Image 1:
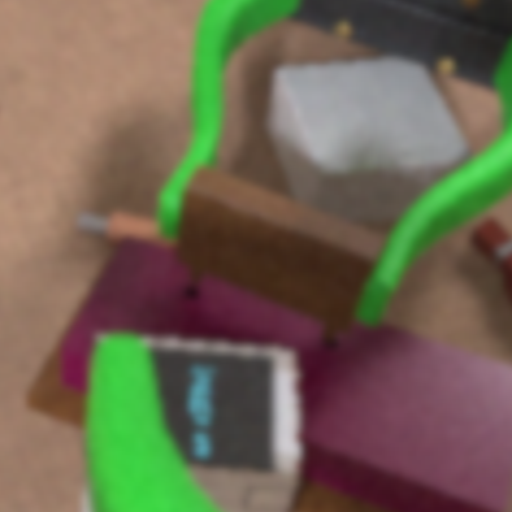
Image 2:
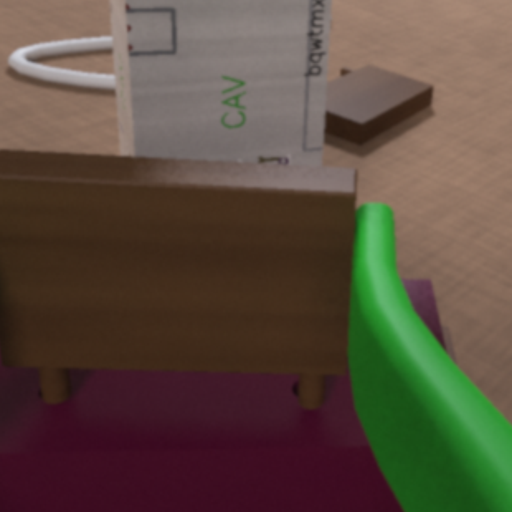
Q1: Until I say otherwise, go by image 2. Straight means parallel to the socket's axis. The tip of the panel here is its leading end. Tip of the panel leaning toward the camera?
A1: Yes
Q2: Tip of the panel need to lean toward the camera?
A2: No
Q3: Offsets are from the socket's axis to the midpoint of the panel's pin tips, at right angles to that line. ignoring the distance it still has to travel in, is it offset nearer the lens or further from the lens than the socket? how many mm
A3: nearer the lens, 3.2 mm
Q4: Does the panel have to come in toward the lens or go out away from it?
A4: out
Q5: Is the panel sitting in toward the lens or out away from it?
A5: in
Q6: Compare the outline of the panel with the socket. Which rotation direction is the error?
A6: Clockwise
